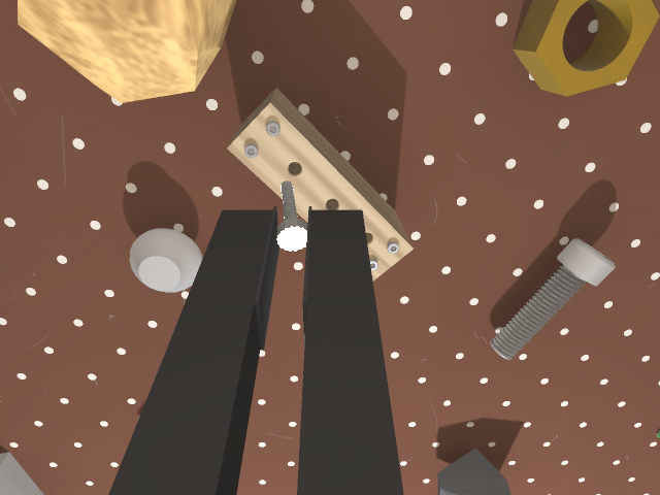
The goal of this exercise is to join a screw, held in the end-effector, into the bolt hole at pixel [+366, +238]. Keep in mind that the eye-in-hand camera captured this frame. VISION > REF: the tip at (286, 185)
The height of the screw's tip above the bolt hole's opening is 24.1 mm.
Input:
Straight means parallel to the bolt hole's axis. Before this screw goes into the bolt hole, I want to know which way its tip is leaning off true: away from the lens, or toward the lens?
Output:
Toward the lens
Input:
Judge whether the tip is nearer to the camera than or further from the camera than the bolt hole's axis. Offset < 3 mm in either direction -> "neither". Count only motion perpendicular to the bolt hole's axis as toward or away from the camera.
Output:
nearer
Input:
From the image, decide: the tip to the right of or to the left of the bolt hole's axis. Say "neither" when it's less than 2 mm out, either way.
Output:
left
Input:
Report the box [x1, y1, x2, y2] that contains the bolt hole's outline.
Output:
[360, 232, 372, 243]
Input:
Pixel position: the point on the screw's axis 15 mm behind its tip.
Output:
(291, 224)
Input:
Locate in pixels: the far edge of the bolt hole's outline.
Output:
(367, 243)
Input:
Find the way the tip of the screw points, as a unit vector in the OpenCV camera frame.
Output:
[-0.14, -0.69, 0.71]
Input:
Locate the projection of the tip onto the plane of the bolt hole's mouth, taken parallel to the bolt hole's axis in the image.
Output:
(289, 158)
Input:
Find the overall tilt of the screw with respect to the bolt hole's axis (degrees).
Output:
17°
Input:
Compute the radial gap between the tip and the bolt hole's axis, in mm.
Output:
36 mm
